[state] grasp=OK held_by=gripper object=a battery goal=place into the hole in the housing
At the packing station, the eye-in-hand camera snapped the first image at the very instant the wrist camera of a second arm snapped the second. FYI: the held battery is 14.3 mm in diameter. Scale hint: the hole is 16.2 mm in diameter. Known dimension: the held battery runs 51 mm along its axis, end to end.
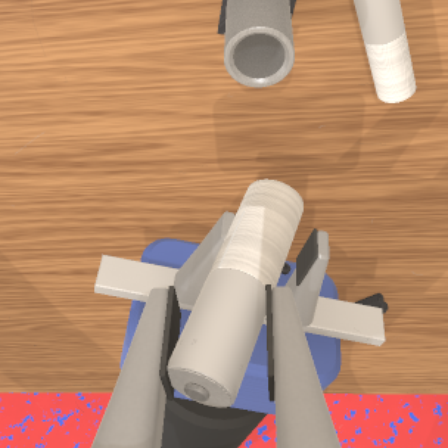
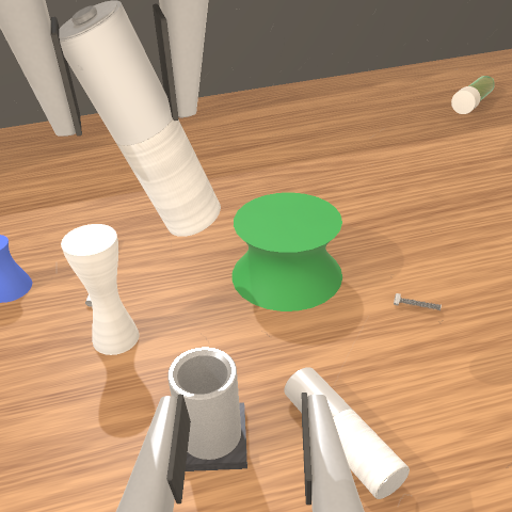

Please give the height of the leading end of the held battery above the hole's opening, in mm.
58 mm
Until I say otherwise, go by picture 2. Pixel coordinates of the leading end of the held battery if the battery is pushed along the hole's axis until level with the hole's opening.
[212, 373]
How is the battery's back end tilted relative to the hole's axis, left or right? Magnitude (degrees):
Left, 18°
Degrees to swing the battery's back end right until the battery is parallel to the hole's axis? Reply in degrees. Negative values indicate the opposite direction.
18
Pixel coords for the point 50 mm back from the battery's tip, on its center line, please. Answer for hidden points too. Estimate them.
[86, 18]
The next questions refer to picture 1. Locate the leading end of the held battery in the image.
[275, 199]
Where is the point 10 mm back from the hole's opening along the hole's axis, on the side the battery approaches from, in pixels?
[259, 77]
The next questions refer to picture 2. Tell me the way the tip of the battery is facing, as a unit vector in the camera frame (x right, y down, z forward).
[0.37, 0.64, 0.67]
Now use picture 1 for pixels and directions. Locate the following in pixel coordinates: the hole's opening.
[259, 59]
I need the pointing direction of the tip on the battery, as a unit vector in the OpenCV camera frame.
[0.37, -0.69, 0.62]
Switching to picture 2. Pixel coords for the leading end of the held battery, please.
[194, 217]
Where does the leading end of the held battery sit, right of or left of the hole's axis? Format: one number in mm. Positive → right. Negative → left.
3
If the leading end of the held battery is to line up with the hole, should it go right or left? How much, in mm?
Left, 3 mm
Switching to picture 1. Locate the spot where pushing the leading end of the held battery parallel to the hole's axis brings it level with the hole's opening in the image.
[269, 63]
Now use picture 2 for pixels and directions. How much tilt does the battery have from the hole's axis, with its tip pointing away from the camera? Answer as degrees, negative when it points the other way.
3
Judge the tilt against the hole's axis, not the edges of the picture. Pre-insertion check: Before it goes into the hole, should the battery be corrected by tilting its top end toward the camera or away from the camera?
Its top end should be tilted 3° away from the camera.
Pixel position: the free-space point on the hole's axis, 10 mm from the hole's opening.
[199, 349]
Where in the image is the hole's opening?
[202, 371]
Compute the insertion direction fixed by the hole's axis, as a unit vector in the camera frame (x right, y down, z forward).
[0.06, 0.76, 0.65]
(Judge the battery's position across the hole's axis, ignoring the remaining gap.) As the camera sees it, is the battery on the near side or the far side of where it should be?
the near side
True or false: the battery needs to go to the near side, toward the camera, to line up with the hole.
False
